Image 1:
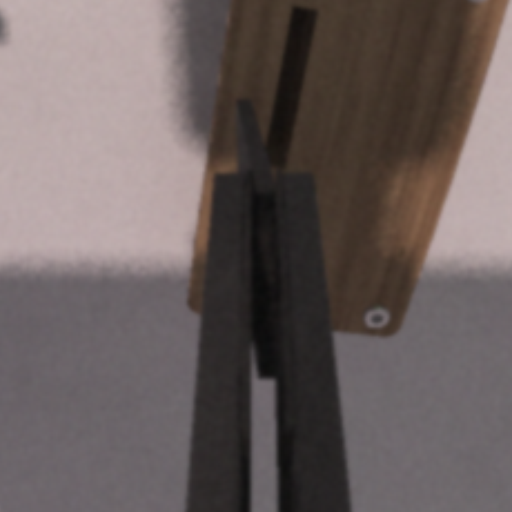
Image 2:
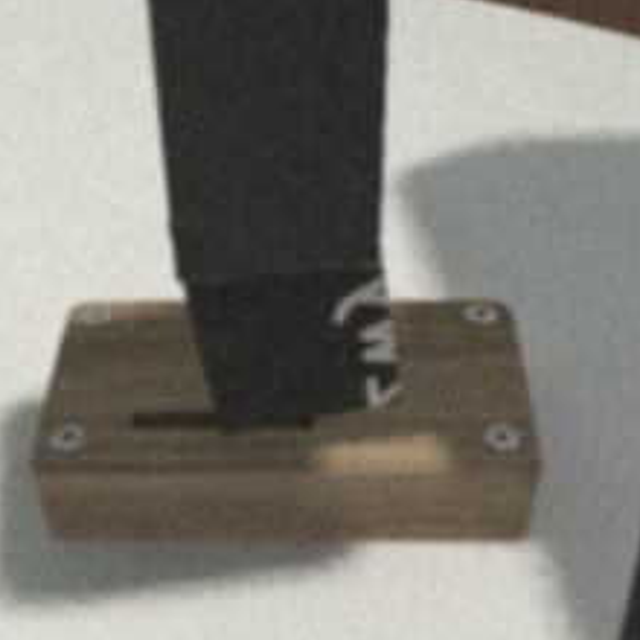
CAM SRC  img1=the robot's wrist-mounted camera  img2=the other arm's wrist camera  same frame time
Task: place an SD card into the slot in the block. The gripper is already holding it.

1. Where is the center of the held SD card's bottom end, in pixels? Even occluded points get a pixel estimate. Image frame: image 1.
(244, 178)
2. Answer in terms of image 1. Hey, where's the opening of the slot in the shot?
(288, 91)
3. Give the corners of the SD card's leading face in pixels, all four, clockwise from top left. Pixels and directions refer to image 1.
(235, 99), (250, 98), (252, 250), (238, 251)
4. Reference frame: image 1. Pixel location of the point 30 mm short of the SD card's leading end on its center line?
(265, 283)
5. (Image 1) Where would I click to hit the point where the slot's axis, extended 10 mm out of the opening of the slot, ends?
(291, 121)
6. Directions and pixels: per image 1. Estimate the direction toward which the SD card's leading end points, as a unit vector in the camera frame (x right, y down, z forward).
[-0.09, -0.47, 0.88]
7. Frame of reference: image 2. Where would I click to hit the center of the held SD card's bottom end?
(310, 414)
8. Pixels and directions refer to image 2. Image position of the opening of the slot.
(221, 419)
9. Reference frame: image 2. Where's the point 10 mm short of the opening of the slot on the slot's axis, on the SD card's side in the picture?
(216, 364)
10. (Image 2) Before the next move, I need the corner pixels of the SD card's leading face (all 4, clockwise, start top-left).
(220, 428), (397, 392), (401, 401), (221, 438)
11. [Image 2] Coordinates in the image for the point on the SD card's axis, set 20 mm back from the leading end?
(286, 288)
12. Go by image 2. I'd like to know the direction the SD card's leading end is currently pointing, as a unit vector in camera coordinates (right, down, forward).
[0.16, 0.69, 0.71]
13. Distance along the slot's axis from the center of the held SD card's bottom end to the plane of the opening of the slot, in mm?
5.0 mm
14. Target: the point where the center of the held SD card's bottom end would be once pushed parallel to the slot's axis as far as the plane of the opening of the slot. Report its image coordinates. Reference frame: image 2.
(310, 442)
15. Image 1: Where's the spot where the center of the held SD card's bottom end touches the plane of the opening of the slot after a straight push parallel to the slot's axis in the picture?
(244, 161)
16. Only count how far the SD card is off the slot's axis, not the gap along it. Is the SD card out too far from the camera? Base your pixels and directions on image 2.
No
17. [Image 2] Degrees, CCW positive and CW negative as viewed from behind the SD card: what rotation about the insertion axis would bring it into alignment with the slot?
-9°
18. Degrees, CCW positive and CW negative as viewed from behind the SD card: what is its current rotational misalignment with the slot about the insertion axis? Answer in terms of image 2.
9°
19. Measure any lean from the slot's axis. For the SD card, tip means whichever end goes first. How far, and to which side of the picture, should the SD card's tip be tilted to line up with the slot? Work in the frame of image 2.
8° to the left
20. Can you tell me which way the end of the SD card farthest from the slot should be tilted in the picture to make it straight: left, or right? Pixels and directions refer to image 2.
Right
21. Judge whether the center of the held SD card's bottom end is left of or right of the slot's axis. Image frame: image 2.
right
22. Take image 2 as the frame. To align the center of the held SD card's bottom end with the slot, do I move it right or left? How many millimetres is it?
left, 12.0 mm
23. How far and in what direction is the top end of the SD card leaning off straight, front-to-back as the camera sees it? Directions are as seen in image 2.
5° away from the camera
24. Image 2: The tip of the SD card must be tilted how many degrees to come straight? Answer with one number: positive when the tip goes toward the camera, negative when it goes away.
-5°
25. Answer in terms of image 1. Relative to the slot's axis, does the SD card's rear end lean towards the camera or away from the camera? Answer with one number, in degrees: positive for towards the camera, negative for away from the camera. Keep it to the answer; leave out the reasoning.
+7
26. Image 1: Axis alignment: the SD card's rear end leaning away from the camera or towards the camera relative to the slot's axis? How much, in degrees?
towards, 7 degrees
